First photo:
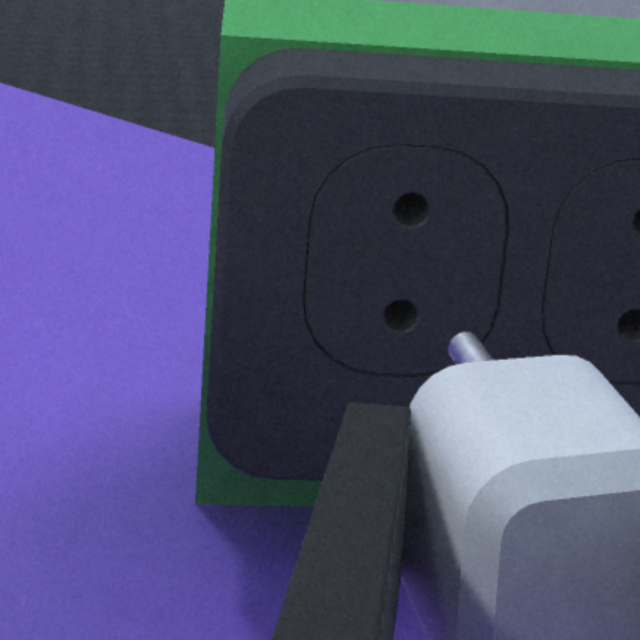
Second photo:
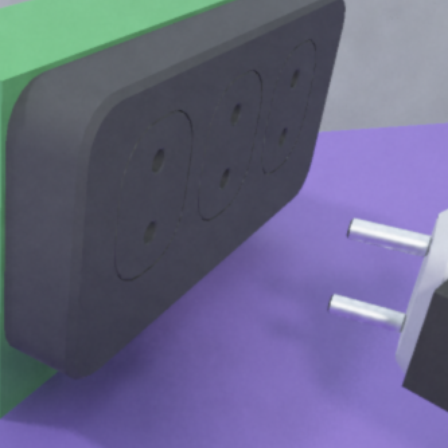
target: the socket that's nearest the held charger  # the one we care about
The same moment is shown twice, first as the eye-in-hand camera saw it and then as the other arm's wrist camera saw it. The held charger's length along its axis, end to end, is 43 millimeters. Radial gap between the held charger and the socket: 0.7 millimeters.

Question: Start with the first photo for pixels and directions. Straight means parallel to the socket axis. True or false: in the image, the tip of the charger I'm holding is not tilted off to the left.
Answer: False
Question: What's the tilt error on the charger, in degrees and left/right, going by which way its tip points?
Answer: 9° left
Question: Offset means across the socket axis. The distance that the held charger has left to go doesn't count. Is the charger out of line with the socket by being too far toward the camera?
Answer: No
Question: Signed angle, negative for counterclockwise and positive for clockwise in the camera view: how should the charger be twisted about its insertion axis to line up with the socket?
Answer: 2°
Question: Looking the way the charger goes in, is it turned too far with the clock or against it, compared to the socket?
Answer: Against it
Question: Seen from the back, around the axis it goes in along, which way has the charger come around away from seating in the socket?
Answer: Counterclockwise
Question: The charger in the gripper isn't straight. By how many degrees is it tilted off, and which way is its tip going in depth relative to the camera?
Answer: 3°, tip toward the camera
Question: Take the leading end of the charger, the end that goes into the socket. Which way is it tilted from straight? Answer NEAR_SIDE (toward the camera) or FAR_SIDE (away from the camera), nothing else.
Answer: NEAR_SIDE
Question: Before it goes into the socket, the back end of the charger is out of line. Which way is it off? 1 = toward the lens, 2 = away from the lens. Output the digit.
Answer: 2
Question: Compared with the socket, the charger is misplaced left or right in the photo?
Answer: Right
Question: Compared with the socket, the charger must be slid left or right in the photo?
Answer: Left
